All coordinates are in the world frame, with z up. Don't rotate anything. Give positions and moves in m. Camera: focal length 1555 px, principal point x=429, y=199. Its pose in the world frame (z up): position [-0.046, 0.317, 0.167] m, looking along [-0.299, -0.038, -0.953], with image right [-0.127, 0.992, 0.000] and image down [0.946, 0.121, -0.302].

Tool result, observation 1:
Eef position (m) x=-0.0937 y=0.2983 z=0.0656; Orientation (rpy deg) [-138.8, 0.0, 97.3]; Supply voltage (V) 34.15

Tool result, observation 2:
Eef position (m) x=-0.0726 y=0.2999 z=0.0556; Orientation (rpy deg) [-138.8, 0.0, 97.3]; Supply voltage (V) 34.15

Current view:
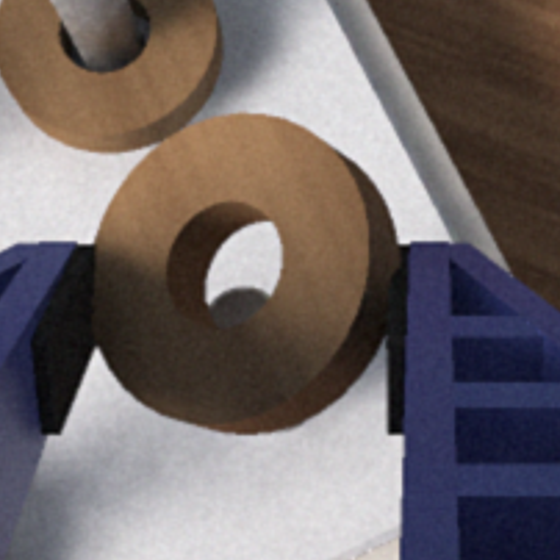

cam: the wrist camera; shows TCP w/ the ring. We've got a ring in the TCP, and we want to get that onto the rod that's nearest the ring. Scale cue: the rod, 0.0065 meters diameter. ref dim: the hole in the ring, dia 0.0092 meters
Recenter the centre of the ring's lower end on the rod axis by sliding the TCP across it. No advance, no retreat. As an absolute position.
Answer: x=-0.0706 y=0.2981 z=0.0556

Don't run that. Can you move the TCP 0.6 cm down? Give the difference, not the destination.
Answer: x=0.0000 y=0.0000 z=-0.0060

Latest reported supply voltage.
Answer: 34.15 V
